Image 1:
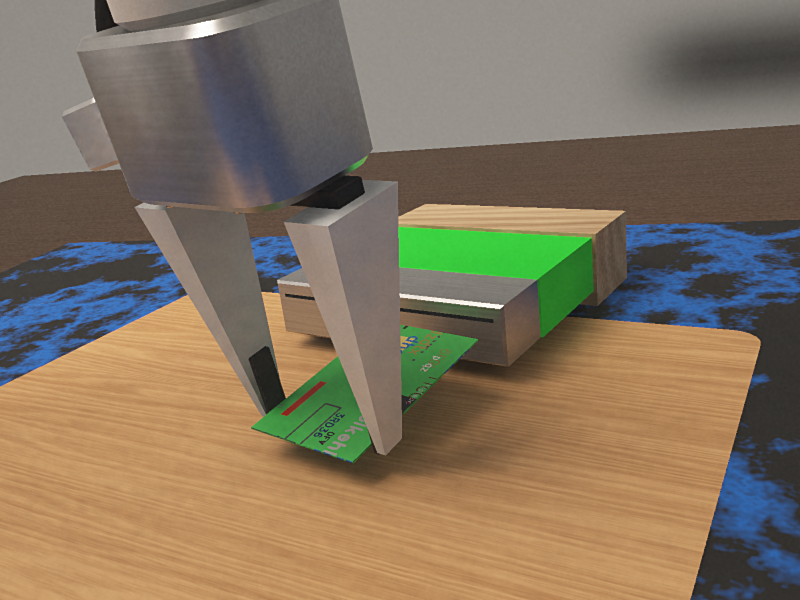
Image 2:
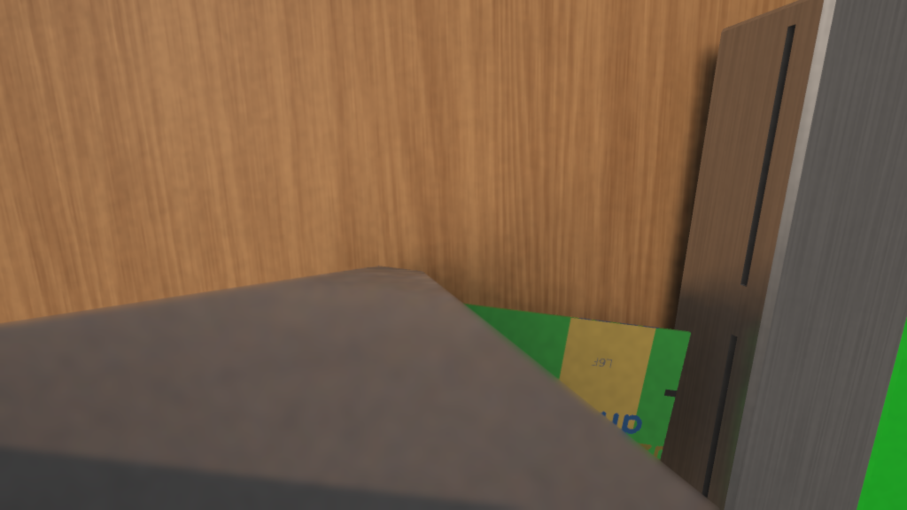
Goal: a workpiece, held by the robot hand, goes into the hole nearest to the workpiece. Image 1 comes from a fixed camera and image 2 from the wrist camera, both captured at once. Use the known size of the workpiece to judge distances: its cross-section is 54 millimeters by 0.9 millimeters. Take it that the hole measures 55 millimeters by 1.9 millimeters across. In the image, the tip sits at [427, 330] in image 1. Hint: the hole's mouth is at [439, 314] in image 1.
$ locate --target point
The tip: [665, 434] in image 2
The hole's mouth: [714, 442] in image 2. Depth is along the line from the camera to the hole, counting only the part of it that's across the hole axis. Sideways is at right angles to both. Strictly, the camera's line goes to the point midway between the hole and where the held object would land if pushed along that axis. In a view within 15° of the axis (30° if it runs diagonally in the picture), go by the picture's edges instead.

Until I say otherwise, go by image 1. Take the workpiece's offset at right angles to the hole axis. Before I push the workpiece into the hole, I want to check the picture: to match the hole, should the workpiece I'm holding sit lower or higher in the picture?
higher
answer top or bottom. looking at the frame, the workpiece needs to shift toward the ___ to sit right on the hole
top
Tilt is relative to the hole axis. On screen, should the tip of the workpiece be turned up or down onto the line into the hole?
down
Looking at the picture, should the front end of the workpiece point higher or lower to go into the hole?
lower
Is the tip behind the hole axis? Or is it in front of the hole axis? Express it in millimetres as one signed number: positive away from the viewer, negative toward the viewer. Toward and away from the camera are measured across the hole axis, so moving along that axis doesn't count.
+2.2
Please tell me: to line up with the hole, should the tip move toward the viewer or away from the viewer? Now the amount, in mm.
toward, 2.2 mm
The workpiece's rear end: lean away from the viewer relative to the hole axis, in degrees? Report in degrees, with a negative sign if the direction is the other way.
+9
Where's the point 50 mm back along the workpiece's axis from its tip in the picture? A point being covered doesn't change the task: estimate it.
[358, 391]
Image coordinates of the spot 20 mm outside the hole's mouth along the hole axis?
[416, 330]
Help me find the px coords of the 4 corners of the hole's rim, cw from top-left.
[390, 306], [492, 319], [492, 323], [391, 310]
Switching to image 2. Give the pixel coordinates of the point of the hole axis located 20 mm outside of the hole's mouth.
[639, 445]
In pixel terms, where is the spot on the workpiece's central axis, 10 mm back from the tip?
[625, 430]
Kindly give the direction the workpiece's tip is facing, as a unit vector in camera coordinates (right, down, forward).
[0.99, 0.12, 0.01]
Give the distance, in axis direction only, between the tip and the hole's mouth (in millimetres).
10.8 mm
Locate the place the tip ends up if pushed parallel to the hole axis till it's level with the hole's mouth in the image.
[704, 433]
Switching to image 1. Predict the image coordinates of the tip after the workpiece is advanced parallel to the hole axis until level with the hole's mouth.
[439, 321]
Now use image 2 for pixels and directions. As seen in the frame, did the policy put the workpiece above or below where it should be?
Above
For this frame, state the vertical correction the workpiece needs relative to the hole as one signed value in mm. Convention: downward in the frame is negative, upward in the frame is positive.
-2.1 mm
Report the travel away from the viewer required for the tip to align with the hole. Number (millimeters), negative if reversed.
-2.7
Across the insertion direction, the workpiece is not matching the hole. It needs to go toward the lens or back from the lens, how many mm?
Toward the lens, 2.7 mm.
